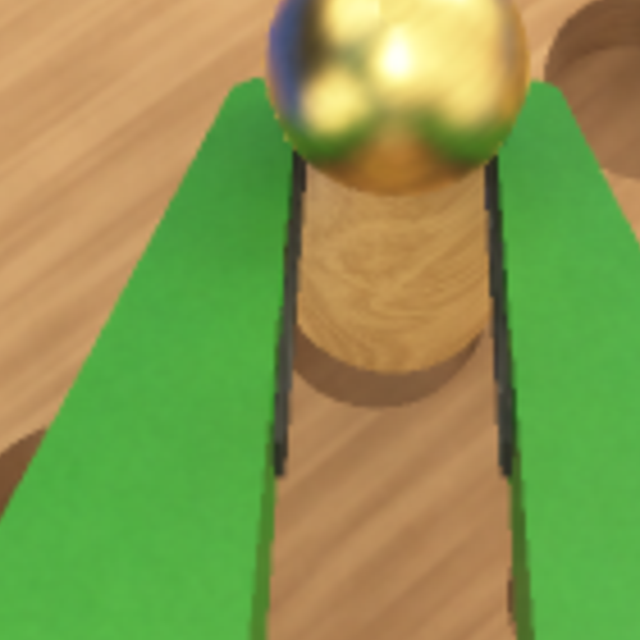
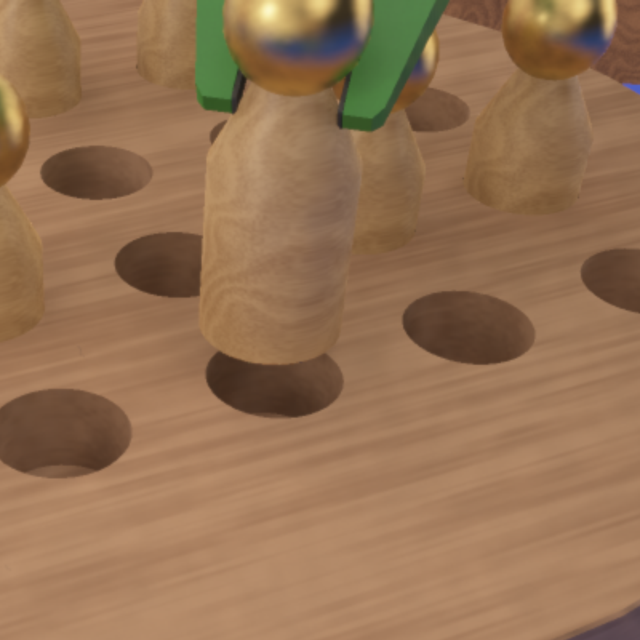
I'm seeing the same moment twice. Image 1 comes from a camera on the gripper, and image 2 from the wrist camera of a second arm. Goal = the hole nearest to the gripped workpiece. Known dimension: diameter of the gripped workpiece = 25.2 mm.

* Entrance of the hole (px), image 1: [377, 297]
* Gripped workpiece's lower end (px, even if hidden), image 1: [392, 259]
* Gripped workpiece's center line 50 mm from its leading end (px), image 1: [396, 82]
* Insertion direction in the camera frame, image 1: [-0.01, 0.49, 0.87]
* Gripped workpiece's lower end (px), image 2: [269, 325]
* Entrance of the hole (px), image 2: [274, 376]
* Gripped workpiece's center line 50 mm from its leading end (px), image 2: [295, 46]
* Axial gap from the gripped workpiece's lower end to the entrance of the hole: 11.3 mm
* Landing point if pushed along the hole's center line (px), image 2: [264, 377]
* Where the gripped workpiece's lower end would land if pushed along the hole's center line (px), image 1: [392, 289]
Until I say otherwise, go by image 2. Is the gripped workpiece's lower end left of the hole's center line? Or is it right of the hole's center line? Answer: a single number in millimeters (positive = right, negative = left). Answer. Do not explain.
-1.8
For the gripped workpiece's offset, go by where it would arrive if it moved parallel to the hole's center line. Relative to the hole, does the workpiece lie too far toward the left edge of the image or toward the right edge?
It lies too far toward the left edge.
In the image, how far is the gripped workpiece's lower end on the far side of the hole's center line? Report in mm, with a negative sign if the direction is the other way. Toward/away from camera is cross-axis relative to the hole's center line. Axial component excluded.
-0.7
